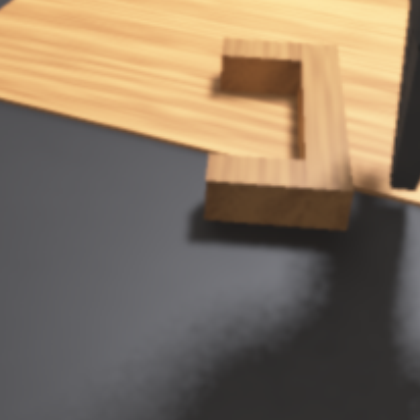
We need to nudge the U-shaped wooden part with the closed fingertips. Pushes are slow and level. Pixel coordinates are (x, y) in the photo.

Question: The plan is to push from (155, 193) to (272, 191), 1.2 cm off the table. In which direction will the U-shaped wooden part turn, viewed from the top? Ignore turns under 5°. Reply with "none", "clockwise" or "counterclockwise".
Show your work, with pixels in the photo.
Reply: In the photo, it goes mostly right.
The center of mass is at (296, 124).
The push's line passes below the center of mass.
Pushing right, below the center of mass, turns it counterclockwise.
Answer: counterclockwise
